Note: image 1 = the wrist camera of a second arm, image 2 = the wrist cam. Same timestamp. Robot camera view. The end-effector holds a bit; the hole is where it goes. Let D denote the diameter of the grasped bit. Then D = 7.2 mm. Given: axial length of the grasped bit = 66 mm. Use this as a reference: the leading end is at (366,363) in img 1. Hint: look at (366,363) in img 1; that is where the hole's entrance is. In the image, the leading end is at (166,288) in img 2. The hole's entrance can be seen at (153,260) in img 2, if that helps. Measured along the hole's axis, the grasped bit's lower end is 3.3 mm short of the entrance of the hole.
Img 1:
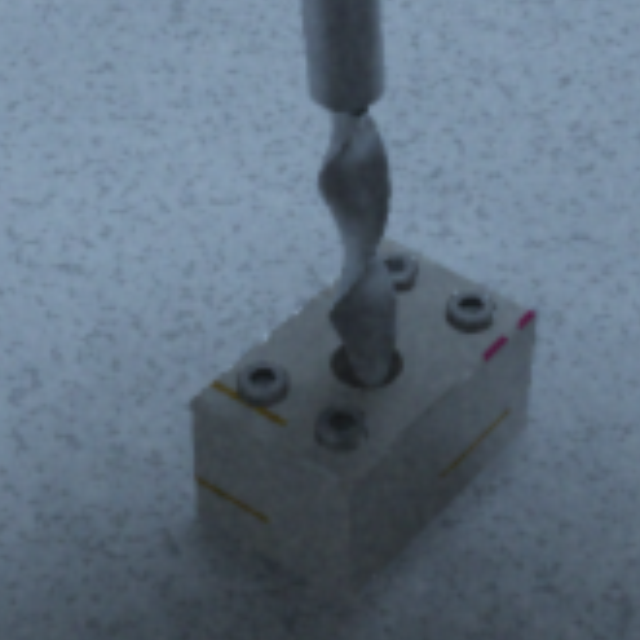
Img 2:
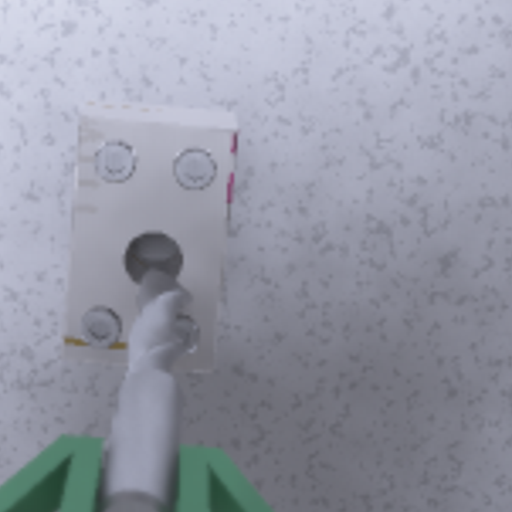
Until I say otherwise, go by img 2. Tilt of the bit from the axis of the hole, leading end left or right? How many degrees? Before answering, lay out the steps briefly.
Leading end at (166,288)
50 mm back along its center line: (143,451)
If it were straight, that would be at (158,417)
The difference has a component of 15.7 px left
At about 10.24 px/mm, that's 15.7 / 10.24 = 1.5 mm
Its back end leans asin(1.5 / 50) = 2° that way, so its leading end points right
=> Right, 2 deg
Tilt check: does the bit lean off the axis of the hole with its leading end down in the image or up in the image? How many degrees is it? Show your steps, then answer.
Leading end at (166,288)
50 mm back along its center line: (143,451)
If it were straight, that would be at (158,417)
The difference has a component of 34.7 px down in the image
At about 9.41 px/mm, that's 34.7 / 9.41 = 3.7 mm
Its back end leans asin(3.7 / 50) = 4° that way, so its leading end points up in the image
=> Up, 4 deg
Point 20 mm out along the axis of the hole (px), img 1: (369,220)
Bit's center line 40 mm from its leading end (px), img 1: (345,62)
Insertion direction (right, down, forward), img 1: [-0.06, 0.75, 0.66]
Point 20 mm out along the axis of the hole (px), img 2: (149,299)
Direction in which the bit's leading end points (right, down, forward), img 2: [0.06, -0.11, 0.99]
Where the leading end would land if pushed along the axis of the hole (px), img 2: (167,281)
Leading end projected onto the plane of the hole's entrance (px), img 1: (366,386)
